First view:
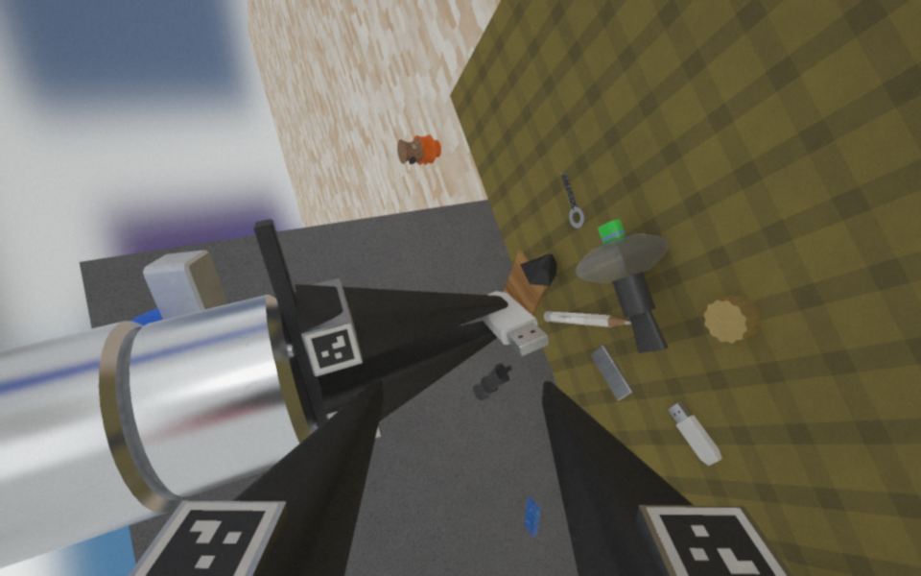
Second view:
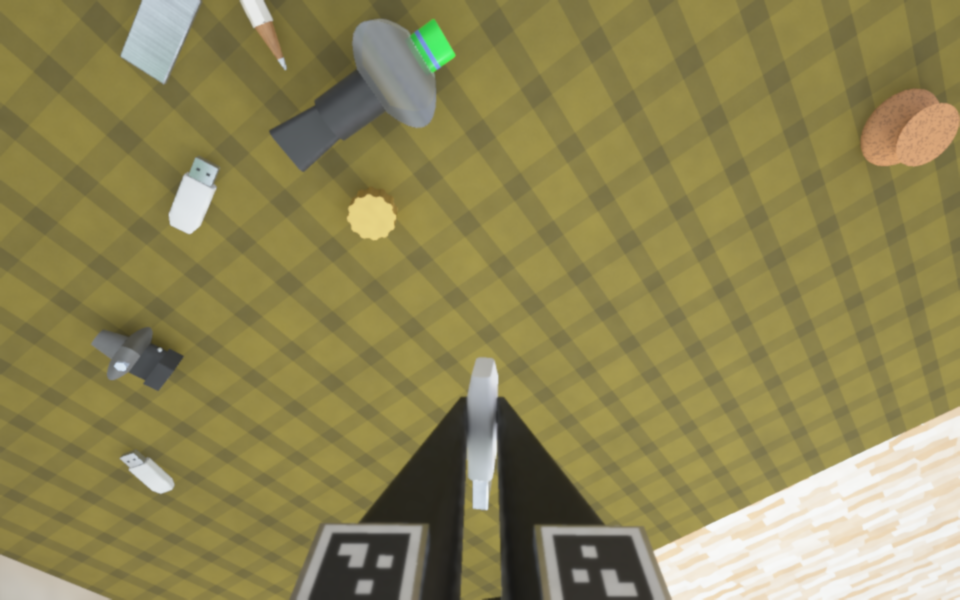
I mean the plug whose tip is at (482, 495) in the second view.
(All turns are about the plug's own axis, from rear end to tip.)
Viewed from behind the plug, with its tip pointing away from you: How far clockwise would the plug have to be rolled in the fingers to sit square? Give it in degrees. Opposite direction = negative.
-7

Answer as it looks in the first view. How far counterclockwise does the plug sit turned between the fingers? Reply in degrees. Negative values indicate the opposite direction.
7

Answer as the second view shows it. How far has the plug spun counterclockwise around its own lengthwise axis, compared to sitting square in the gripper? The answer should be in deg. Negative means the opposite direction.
-7

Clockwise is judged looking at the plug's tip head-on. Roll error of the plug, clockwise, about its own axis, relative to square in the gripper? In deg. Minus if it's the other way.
-7
